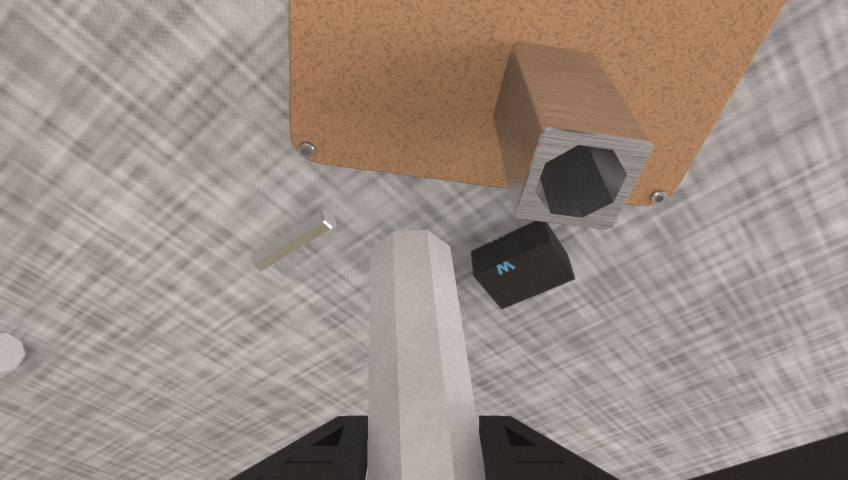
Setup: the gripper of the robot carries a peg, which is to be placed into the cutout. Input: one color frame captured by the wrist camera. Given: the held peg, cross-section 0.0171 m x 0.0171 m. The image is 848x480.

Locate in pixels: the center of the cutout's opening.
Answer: (580, 183)
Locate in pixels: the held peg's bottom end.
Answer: (410, 257)
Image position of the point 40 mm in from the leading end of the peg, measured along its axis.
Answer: (422, 426)
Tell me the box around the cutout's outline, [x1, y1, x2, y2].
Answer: [536, 145, 625, 217]
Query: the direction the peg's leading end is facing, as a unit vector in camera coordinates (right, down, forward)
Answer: [-0.07, -0.66, 0.75]
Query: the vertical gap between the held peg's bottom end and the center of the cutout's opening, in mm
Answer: 8 mm
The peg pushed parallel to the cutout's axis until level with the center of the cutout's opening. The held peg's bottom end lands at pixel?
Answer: (411, 233)
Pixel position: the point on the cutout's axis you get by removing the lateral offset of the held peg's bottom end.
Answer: (589, 205)
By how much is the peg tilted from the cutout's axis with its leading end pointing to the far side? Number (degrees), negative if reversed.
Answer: -2
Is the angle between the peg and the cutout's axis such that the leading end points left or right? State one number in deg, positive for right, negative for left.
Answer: -4
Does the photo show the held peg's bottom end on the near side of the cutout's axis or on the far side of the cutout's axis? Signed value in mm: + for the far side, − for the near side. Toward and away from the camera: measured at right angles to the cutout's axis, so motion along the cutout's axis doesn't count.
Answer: +6
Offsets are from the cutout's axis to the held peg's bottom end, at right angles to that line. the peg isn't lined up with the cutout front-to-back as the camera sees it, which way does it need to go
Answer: forward, toward the camera
